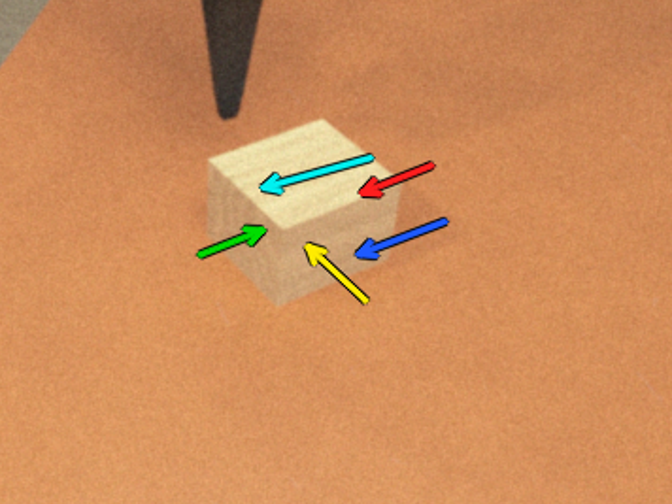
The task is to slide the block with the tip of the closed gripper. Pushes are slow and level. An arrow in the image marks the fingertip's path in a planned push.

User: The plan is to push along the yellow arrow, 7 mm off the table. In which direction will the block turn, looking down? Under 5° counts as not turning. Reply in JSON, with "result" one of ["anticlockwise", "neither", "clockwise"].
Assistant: {"result": "neither"}
